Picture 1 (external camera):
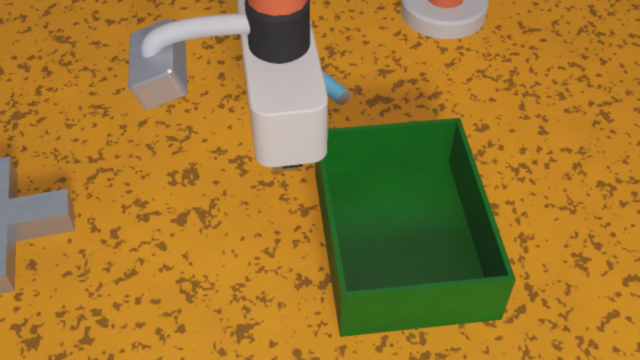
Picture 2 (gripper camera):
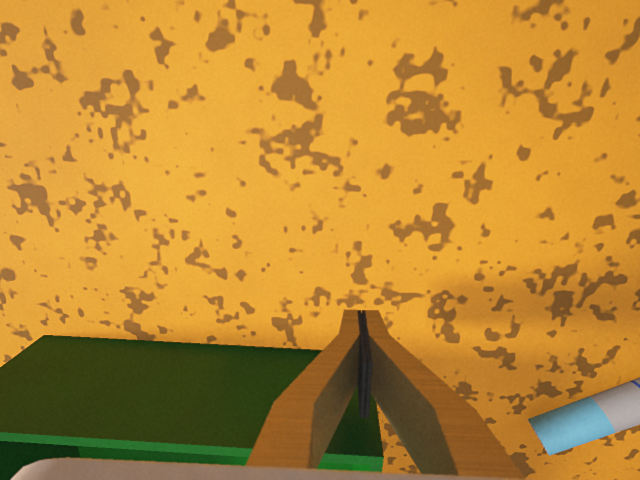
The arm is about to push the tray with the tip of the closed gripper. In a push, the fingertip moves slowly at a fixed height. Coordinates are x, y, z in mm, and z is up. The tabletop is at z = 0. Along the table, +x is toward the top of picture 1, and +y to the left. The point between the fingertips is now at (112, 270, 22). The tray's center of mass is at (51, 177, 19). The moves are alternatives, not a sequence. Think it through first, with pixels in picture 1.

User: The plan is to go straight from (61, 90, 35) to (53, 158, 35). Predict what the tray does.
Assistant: Center of mass: (402, 226)
Path: (515, 203) to (429, 211)
The line of the push goes through the center of mass.
That leaves almost no lever to turn it.
Answer: It slides along with almost no turn.

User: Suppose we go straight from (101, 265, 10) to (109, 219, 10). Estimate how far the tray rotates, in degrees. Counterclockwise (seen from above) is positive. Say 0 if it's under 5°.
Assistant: Center of mass: (402, 226)
Path: (292, 184) to (347, 177)
Looking along the push, its line passes 65 mm left of the center of mass.
Pushing on the left turns it clockwise.
Answer: -16

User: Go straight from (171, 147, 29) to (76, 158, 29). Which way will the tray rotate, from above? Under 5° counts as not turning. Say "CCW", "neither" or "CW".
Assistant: Center of mass: (402, 226)
Path: (428, 110) to (426, 193)
Looking along the push, its line passes 17 mm left of the center of mass.
Pushing on the left turns it clockwise.
Answer: CW

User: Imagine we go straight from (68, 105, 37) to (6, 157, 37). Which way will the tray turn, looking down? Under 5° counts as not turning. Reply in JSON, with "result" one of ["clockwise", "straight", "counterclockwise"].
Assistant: Center of mass: (402, 226)
Path: (495, 194) to (436, 260)
Looking along the push, its line passes 44 mm left of the center of mass.
Pushing on the left turns it clockwise.
Answer: {"result": "clockwise"}

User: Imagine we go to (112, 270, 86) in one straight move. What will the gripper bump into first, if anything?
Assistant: Path of the gripper's tip: (285, 165) to (282, 109)
Height above the table: 22 mm to 86 mm
Nothing is in the way.
Answer: Nothing
